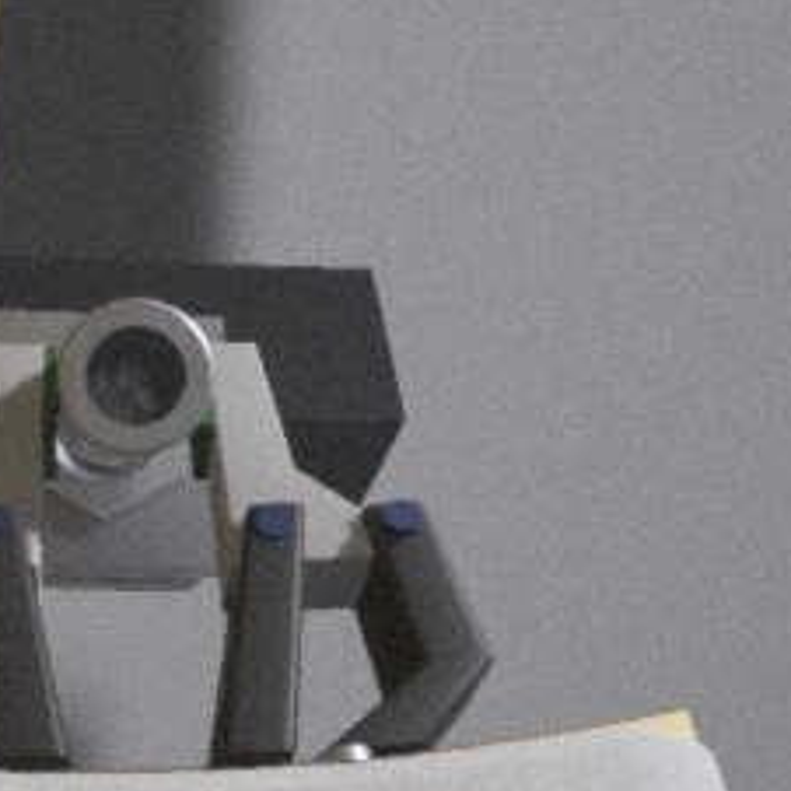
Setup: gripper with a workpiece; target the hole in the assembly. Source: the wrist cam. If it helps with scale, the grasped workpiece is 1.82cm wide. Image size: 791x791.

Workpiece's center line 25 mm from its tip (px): [115, 407]
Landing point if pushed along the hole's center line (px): [104, 431]
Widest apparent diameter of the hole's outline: 93 px
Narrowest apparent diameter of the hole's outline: 90 px
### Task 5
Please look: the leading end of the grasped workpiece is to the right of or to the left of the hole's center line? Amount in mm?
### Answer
0.0 mm
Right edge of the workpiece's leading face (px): [158, 415]
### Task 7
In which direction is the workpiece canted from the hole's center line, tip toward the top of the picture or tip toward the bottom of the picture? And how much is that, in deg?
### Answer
9 deg up
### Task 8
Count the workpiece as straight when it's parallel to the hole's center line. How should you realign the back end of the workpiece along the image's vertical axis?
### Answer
Tilt it up
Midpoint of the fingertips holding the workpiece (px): [123, 373]
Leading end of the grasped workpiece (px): [109, 416]
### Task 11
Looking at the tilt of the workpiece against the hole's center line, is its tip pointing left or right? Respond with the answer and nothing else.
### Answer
Right
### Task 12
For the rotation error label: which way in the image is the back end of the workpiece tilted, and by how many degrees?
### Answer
Left, 2°
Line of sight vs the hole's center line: 13 deg
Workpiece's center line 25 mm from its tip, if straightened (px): [119, 382]
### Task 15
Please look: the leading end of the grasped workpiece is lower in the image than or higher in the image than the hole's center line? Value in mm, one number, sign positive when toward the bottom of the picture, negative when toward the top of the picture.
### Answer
+0.8
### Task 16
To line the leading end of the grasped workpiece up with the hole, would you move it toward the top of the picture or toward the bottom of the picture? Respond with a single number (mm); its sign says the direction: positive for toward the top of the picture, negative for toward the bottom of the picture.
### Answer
+0.8
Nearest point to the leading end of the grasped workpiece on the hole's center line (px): [109, 412]
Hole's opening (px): [104, 427]
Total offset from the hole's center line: 0.8 mm
